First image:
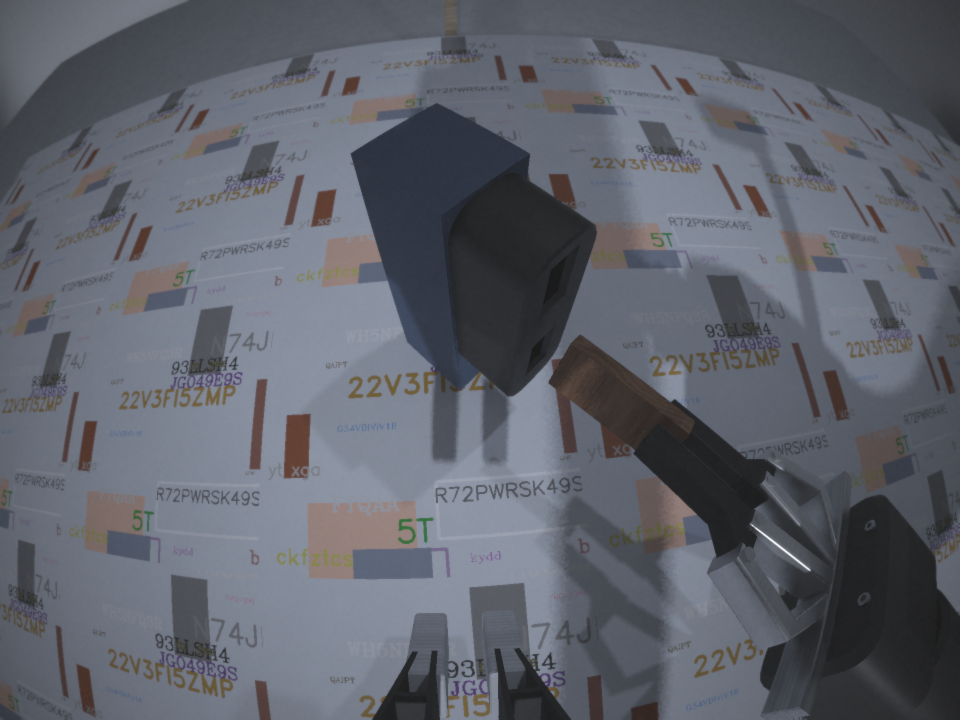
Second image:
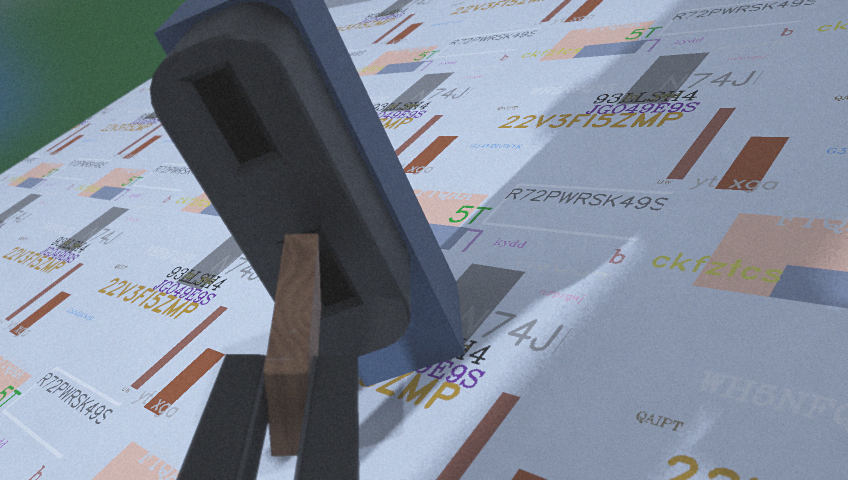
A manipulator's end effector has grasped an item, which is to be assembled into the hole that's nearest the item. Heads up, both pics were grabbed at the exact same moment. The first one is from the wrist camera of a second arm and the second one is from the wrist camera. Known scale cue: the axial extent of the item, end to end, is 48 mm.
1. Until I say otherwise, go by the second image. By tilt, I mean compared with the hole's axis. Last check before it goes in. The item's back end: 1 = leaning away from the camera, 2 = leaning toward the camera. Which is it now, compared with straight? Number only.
2
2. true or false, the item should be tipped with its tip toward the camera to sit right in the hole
true
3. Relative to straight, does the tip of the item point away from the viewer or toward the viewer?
away
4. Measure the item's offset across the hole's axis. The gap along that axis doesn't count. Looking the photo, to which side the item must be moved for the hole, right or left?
Right
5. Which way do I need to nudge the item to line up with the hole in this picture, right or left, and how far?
Right, 4 mm
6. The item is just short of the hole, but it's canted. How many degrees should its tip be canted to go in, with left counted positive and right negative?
-3°
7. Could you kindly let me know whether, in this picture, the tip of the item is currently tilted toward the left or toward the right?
The tip is tilted toward the left.
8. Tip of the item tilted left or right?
Left
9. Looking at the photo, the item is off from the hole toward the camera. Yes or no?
Yes
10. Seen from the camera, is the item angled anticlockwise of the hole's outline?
No
